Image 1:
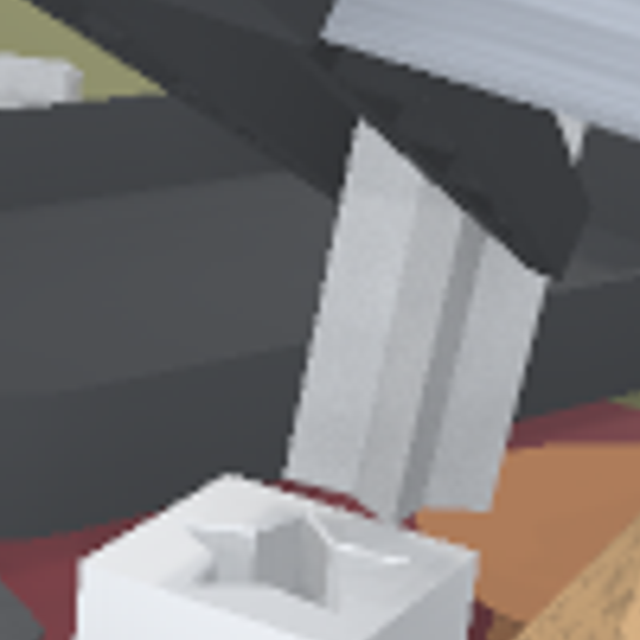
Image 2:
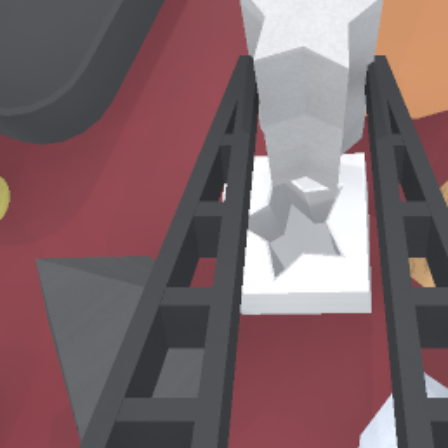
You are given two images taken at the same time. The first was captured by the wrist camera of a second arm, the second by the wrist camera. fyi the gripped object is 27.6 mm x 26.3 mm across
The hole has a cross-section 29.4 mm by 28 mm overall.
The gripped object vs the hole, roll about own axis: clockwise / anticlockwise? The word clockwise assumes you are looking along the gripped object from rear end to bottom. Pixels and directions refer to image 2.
Clockwise
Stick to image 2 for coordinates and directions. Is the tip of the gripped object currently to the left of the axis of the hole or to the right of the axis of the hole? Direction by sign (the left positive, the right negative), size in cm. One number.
-1.04
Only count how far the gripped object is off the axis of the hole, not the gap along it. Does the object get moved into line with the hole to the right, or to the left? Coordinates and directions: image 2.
left
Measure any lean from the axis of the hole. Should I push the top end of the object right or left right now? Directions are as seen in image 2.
Left
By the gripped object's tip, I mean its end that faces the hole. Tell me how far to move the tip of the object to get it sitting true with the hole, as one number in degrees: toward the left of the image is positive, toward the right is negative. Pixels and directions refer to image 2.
-5°
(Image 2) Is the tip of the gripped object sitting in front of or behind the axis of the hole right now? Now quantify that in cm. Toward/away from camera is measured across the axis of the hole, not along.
Behind, 1.57 cm
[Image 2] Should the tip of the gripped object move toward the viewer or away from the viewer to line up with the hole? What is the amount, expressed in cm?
Toward, 1.57 cm
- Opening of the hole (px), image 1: (283, 556)
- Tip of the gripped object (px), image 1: (384, 480)
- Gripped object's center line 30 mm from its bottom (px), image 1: (431, 273)
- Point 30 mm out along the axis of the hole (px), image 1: (306, 340)
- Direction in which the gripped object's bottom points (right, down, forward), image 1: [-0.17, 0.90, 0.41]
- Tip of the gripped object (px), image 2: (309, 148)
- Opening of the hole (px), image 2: (293, 221)
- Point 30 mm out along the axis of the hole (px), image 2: (278, 187)
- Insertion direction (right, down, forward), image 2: [0.09, 0.44, 0.89]
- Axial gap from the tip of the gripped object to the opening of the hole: 0.62 cm
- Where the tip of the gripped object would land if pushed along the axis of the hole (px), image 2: (311, 156)
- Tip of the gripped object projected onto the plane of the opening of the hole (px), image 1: (379, 522)
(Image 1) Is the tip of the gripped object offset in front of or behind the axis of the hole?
Behind
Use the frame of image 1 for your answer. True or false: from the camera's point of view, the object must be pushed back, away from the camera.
False
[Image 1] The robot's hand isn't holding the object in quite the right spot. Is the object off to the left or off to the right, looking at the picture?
It's off to the right.
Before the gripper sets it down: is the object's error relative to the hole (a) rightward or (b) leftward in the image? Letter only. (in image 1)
a
